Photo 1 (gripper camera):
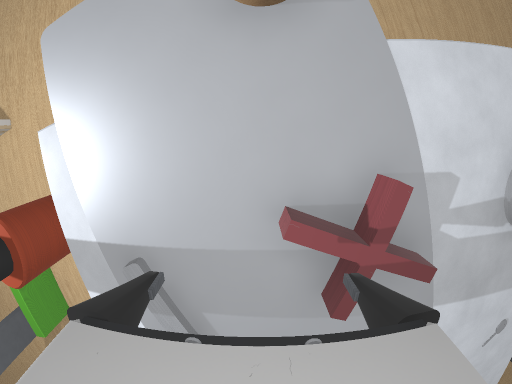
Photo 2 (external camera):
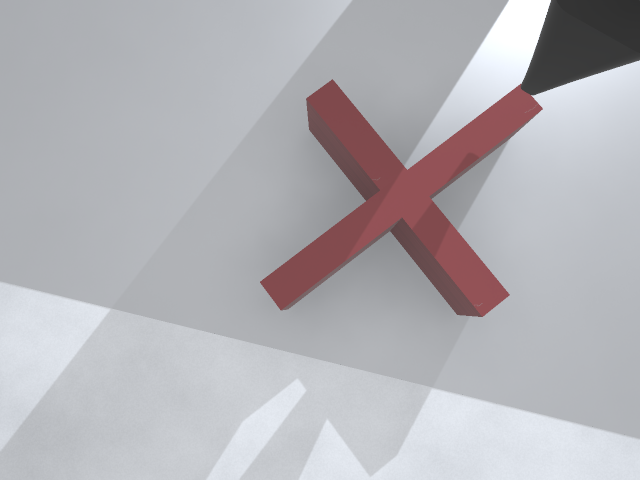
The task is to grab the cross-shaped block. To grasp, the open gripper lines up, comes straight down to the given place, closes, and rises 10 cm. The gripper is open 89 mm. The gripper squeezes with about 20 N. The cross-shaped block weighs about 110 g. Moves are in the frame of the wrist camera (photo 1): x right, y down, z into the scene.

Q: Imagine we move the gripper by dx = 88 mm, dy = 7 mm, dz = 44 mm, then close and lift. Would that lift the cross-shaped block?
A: No.

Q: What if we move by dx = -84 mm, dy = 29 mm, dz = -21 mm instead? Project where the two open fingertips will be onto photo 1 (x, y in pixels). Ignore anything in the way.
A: (31, 315) and (168, 349)

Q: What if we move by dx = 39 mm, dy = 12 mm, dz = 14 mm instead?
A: (244, 291) and (394, 283)
